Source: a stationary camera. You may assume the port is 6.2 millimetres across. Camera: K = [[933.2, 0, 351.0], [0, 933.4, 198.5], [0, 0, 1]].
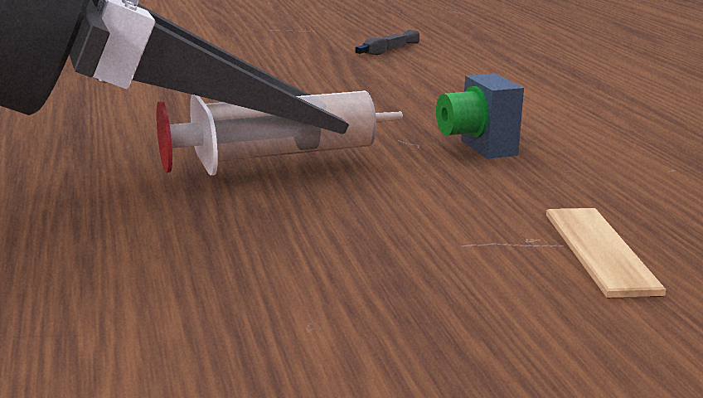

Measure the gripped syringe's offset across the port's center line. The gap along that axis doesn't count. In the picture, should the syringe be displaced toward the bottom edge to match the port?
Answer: Yes
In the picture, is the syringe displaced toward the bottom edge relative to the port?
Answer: No
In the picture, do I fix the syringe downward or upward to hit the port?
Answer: Fix it downward in the picture.
